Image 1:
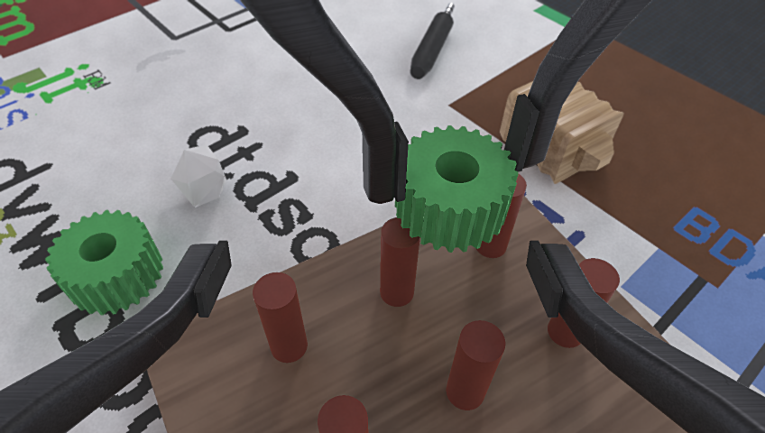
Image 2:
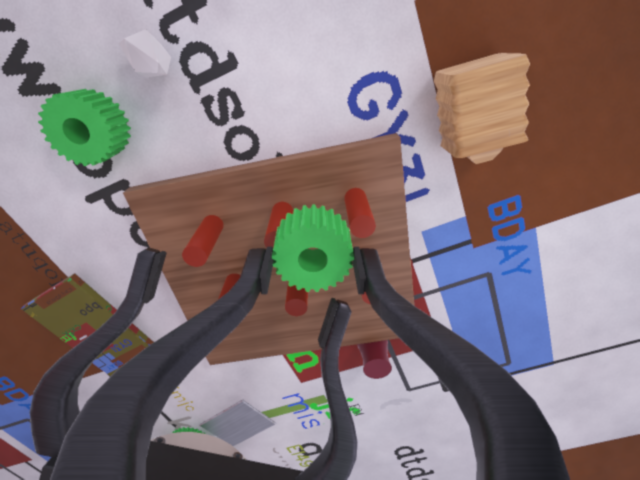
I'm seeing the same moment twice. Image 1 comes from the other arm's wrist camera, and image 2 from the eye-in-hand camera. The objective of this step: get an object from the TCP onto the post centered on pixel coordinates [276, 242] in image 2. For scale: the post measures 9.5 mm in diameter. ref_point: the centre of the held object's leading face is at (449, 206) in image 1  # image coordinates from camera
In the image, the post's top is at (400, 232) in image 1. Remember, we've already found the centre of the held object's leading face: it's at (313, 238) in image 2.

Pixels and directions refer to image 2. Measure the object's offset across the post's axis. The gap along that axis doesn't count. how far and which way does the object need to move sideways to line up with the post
13.4 mm left
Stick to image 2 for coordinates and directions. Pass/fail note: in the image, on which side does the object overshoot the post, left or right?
Right
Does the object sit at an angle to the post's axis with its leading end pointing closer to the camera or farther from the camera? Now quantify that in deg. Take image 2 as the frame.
Closer, 1°
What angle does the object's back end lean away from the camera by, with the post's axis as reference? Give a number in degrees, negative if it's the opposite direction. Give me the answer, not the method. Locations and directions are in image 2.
1
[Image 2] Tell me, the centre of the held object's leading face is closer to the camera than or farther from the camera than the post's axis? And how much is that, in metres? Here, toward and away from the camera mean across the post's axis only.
Closer, 0.0043 m
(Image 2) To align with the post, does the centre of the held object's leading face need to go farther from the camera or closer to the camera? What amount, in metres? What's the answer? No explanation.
Farther, 0.0043 m
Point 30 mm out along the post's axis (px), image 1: (406, 140)
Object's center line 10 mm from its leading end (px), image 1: (455, 179)
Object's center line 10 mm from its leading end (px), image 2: (313, 252)
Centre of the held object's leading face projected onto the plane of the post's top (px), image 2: (313, 236)
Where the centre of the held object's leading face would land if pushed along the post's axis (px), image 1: (449, 210)
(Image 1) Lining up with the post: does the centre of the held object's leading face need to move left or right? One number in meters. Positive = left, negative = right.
0.0111
